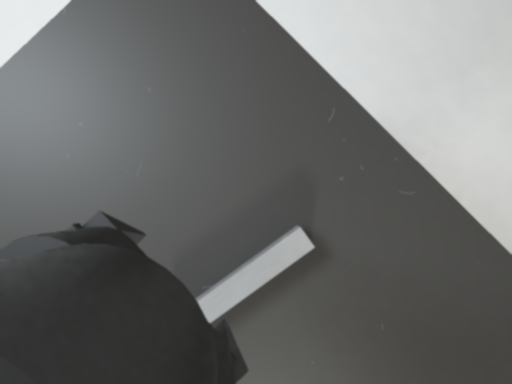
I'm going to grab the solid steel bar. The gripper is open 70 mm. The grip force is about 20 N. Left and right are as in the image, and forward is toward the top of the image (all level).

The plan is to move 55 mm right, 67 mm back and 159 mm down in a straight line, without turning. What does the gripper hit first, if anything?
The solid steel bar
